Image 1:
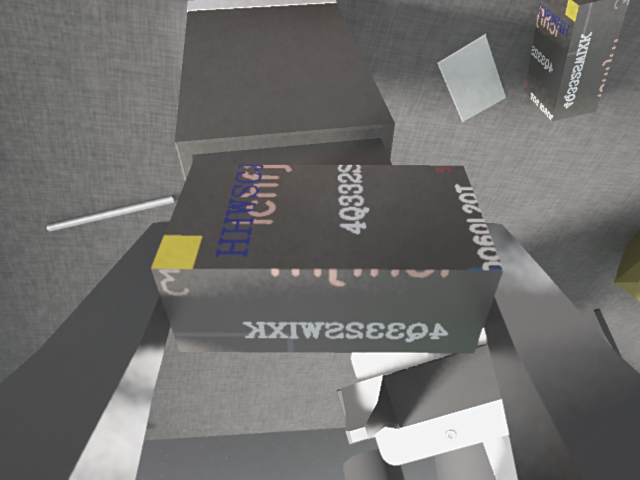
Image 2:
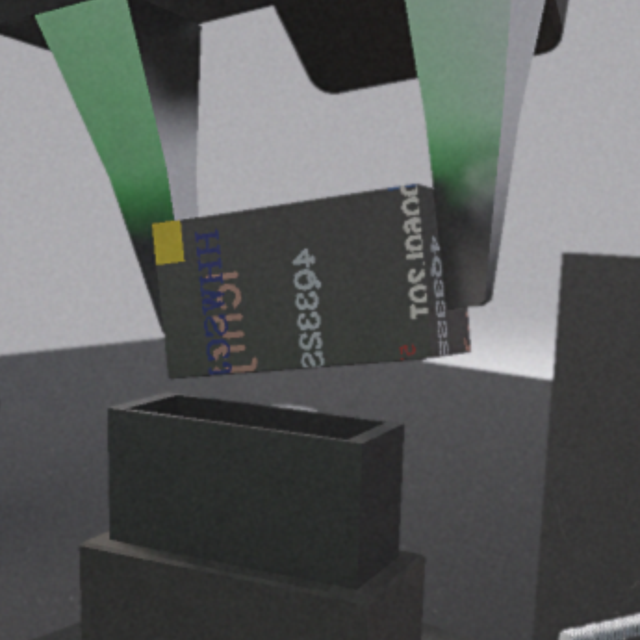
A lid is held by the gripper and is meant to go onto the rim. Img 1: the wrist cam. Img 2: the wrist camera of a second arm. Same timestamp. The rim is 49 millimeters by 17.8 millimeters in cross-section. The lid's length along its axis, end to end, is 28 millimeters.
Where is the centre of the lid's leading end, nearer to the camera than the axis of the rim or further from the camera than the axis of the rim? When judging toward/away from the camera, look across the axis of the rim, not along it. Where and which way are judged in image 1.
nearer

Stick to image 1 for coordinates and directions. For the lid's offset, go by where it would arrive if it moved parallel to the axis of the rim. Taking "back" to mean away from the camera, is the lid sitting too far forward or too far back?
too far forward

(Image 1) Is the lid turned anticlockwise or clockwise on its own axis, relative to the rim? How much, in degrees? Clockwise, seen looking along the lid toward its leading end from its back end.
0.0 degrees

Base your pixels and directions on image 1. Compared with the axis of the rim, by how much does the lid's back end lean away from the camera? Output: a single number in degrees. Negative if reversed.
-5.3

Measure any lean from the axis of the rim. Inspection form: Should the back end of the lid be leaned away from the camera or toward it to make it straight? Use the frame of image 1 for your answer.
The back end should be leaned 5.3° away from the camera.
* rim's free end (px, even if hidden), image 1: (301, 235)
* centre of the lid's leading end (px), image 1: (327, 207)
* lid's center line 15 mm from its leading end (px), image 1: (327, 257)
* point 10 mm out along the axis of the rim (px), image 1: (307, 266)
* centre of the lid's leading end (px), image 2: (319, 366)
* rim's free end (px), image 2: (255, 415)
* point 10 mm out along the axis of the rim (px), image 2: (255, 358)
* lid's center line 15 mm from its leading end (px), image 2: (311, 284)
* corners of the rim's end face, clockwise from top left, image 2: (107, 407), (167, 392), (404, 423), (362, 443)
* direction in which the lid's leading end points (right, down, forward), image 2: [0.09, 0.99, 0.07]
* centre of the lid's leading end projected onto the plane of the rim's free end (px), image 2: (318, 404)
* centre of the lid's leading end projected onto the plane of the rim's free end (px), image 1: (321, 185)
